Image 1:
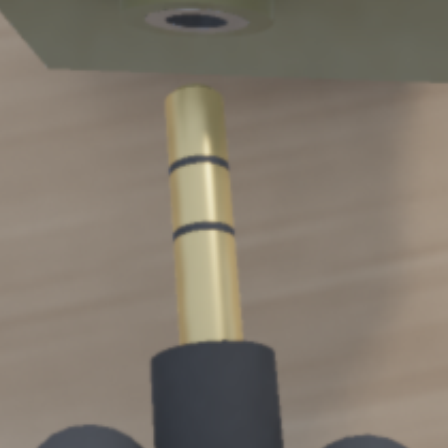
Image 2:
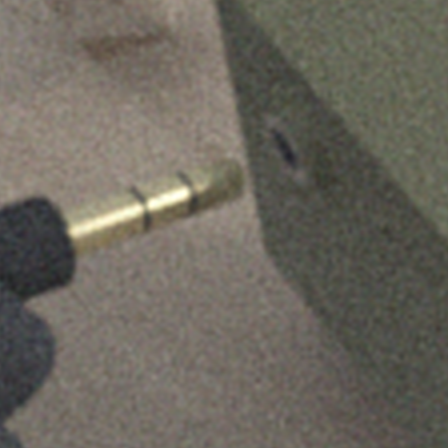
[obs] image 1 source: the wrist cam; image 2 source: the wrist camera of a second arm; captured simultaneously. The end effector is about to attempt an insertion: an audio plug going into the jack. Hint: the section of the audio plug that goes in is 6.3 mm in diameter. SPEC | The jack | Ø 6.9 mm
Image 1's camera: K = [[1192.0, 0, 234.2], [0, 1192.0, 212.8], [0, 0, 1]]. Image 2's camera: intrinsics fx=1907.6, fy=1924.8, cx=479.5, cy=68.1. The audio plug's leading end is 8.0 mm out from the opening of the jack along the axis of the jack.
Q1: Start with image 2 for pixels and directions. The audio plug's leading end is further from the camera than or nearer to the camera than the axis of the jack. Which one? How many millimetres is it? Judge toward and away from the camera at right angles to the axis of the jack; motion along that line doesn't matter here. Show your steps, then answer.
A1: Image 2: tip at (236, 176), jack at (285, 149)
Image 1: tip at (193, 93), jack at (196, 20)
Let g be the gap along the axis, d the offset away from image 2's camera, and s the offset downward in image 2
s ≈ 0.1 mm
In image 2 it looks 7.8 mm out along the axis: 0.97 g + 0.26 d = 7.8
In image 1 it looks 0.0 mm across the axis (right is positive): -0.6 d + 0.8 s = 0.0
Solving: g = 8.0 mm, d = 0.1 mm
So: Further, 0.1 mm
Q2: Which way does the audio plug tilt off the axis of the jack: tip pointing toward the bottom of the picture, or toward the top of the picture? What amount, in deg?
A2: Down, 7°
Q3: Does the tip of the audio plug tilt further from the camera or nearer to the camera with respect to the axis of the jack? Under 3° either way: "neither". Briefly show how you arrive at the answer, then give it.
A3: If it were straight, the audio plug would be seen about 77° from end-on
It's seen about 57° from end-on
Its rear end leans 77 - 57 = 20° nearer to the camera, so its tip points further from the camera
So: Further
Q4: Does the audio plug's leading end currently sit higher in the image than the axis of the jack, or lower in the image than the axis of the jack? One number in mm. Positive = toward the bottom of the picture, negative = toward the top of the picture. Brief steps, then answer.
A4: Tip at (236, 176), jack at (285, 149)
Gap along the axis ≈ 8.0 mm
Pushed straight in, it lands at (285, 150)
Its miss has a component of 0.6 px toward the bottom of the picture
Scale that way ≈ 7.13 px/mm
Offset = 0.6 / 7.13 = 0.1 mm
So: 0.1
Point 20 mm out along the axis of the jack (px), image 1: (189, 203)
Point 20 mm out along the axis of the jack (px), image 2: (160, 216)
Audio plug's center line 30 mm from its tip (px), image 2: (49, 241)
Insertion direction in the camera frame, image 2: [0.82, -0.44, 0.36]
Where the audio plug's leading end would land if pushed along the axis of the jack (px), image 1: (196, 21)
